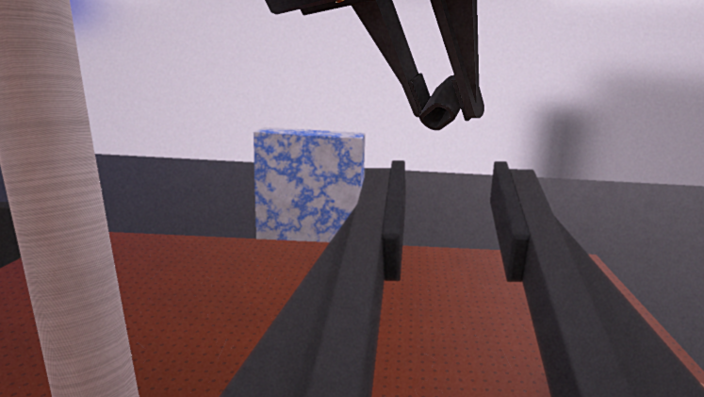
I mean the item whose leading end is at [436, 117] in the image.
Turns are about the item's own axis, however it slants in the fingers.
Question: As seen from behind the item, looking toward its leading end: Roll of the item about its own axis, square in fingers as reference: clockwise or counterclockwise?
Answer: Clockwise

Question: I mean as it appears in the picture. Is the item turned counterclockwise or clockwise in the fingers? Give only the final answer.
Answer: Counterclockwise

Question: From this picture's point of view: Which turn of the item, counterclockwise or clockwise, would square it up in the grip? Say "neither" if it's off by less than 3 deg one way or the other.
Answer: Clockwise
